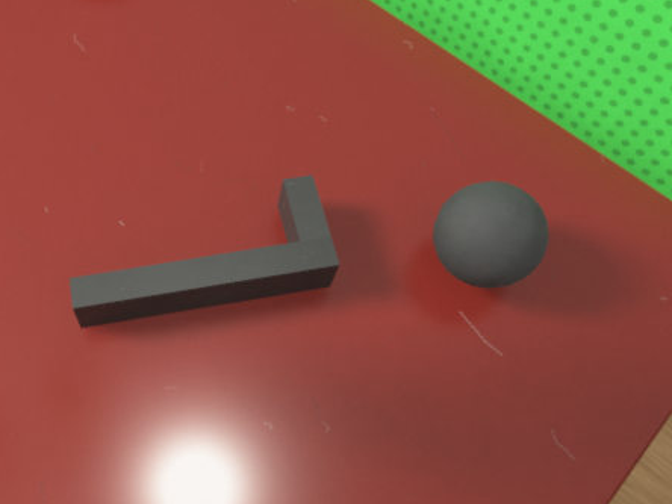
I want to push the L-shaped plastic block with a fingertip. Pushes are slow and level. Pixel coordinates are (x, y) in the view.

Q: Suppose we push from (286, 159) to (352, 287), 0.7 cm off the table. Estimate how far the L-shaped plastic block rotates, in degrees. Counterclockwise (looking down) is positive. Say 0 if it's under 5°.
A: -38

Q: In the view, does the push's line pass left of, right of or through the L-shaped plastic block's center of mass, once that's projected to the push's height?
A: Right of it
